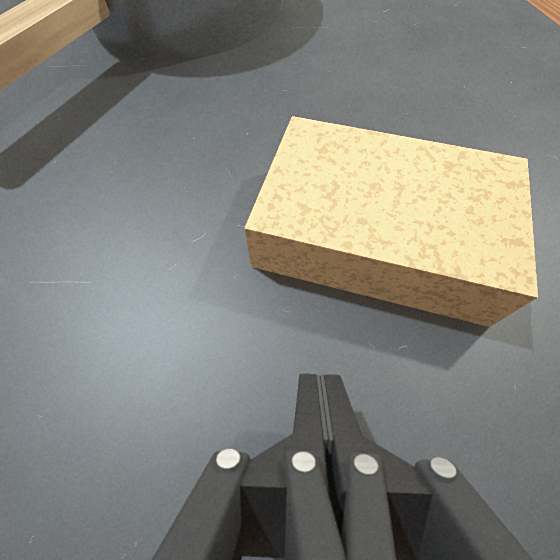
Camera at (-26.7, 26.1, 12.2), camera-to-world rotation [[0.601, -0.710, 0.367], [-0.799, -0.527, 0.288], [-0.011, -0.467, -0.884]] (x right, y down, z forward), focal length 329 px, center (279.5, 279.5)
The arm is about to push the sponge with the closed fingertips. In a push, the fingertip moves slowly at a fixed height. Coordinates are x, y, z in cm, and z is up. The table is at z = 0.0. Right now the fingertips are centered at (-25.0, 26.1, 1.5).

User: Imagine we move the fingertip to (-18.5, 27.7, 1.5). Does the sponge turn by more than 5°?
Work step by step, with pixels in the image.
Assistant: The push goes from (318, 402) to (375, 238).
In the image, it goes mostly up.
The center of mass is at (384, 214).
The push's line passes through the center of mass.
Pushing up, through the center of mass, slides it with almost no turn.
Answer: No.
